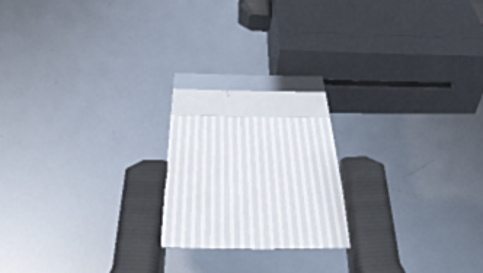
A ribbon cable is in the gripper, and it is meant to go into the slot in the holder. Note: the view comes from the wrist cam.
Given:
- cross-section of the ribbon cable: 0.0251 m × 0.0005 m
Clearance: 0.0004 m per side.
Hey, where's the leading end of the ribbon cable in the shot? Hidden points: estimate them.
(248, 76)
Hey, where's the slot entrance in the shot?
(385, 85)
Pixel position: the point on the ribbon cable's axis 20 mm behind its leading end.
(253, 165)
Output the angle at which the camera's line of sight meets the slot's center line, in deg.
43.6
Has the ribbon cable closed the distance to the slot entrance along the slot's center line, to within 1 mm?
Yes
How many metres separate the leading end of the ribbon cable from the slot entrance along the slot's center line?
0.0004 m
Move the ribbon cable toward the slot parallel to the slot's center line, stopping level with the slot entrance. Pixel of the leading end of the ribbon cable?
(248, 74)
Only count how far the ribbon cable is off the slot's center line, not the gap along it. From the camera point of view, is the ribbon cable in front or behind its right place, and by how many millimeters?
In front, 7.1 mm
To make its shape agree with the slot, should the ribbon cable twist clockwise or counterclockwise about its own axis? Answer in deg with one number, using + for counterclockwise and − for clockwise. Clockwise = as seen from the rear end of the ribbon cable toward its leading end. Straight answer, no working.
-1.0
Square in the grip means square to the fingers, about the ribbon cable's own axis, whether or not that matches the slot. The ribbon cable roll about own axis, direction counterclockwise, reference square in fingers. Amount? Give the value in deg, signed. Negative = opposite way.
-4.4
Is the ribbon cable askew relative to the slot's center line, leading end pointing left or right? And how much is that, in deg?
1.0° left
